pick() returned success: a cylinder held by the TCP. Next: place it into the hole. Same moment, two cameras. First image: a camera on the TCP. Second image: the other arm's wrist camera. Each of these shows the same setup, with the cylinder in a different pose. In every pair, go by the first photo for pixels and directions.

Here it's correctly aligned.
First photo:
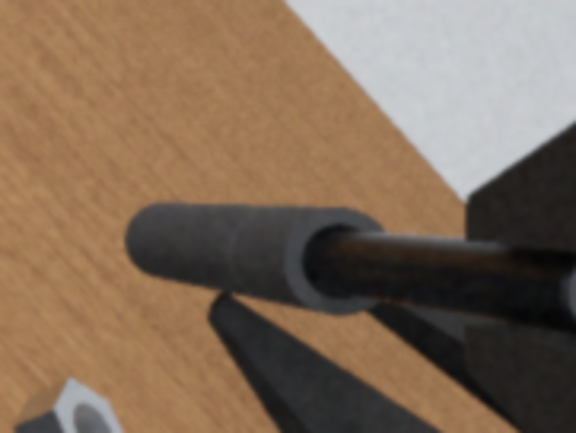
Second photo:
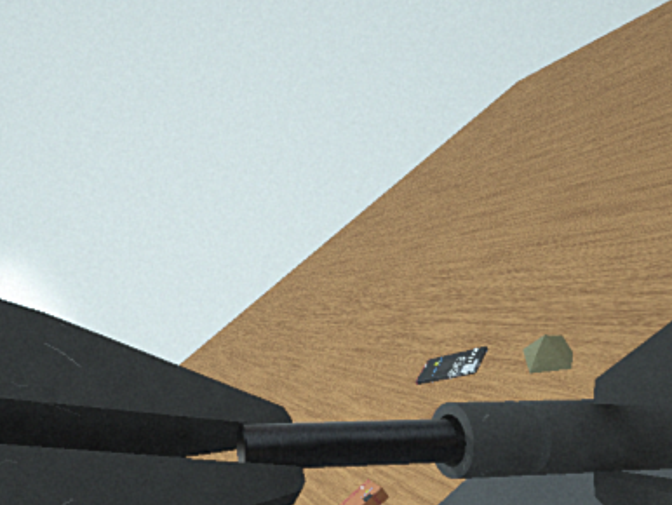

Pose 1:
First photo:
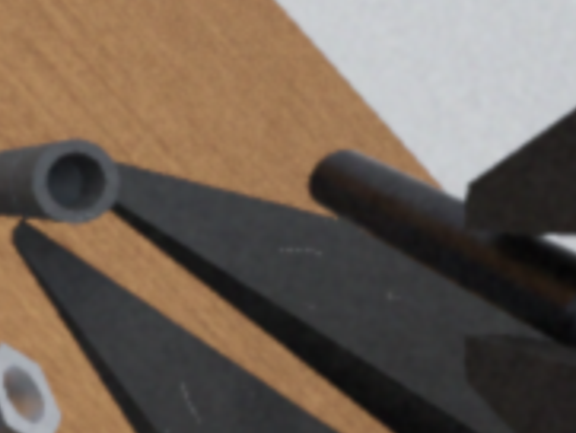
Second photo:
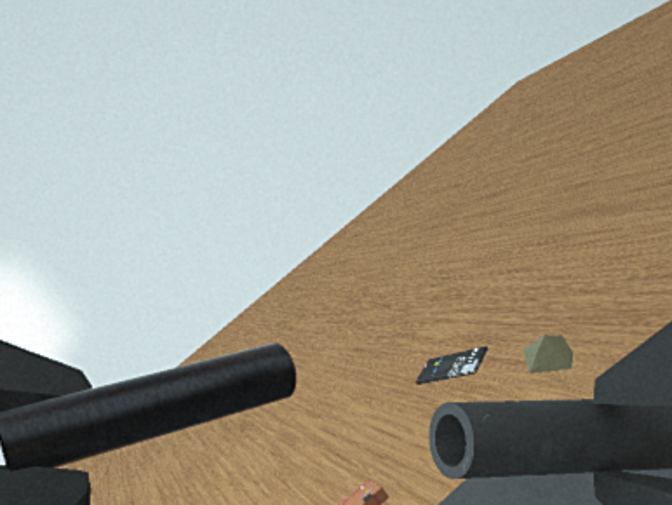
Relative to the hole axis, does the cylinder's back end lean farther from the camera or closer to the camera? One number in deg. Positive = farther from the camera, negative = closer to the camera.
2.6
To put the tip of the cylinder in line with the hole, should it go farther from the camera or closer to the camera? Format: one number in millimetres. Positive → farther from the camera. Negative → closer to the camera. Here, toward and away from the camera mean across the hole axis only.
-17

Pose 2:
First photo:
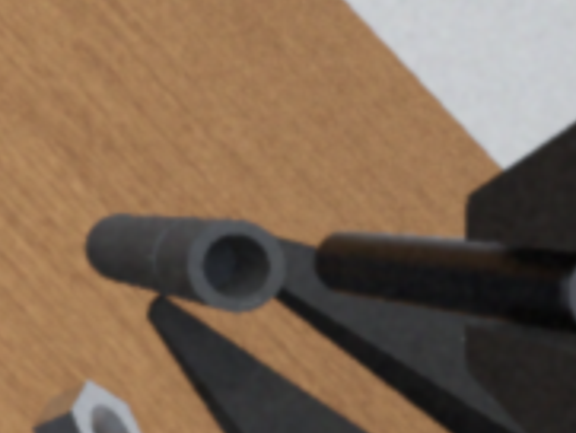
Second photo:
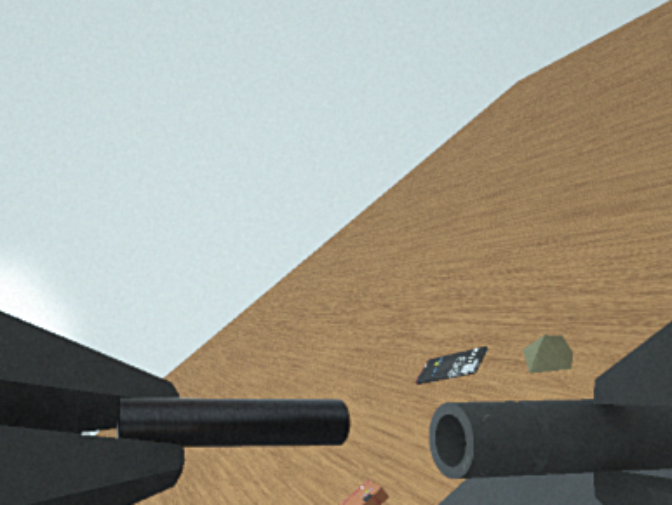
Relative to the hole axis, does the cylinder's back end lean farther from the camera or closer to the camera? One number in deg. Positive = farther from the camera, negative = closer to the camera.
3.0
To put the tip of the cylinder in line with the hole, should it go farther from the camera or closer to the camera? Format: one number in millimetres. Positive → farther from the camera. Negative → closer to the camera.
-3
